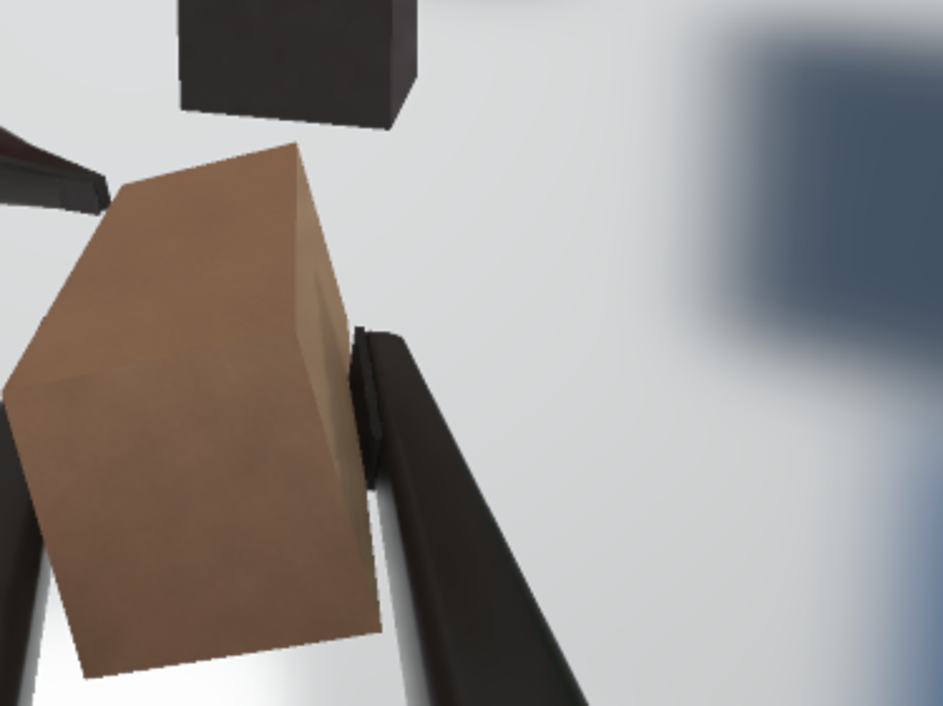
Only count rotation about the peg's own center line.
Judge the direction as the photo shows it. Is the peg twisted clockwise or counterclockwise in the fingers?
counterclockwise
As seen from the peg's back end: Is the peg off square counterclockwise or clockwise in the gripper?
counterclockwise
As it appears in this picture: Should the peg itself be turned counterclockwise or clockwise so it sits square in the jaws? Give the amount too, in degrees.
18° clockwise
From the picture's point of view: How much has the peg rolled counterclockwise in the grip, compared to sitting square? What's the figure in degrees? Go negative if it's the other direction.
18
